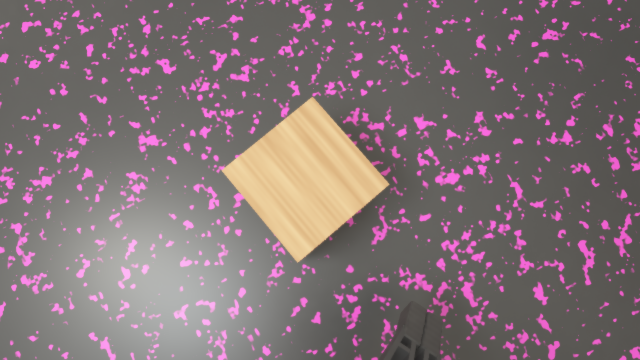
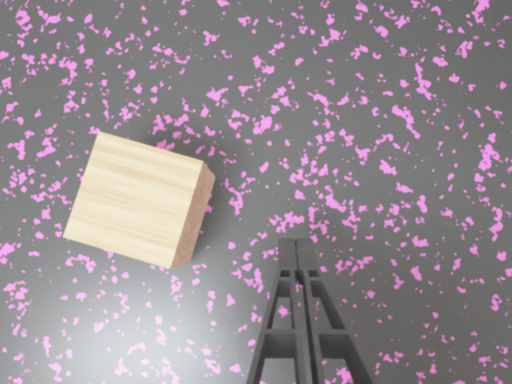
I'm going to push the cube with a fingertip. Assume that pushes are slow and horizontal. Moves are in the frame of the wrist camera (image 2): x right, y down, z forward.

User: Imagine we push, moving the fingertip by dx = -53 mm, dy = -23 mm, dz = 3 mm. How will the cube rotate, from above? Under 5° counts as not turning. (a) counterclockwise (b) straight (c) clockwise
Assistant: a

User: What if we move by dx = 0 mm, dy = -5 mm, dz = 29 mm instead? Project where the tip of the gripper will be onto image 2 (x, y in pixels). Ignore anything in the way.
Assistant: (289, 226)

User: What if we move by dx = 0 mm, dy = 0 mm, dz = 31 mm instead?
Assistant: (288, 237)

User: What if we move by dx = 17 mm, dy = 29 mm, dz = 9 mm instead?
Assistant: (333, 314)

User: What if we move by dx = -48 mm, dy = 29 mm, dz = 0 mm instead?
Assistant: (172, 318)

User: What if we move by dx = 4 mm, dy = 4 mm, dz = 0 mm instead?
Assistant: (306, 256)

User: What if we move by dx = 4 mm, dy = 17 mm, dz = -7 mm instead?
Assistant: (305, 292)

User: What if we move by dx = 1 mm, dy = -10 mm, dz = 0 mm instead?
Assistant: (296, 219)

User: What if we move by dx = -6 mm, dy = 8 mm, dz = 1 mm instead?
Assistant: (279, 265)
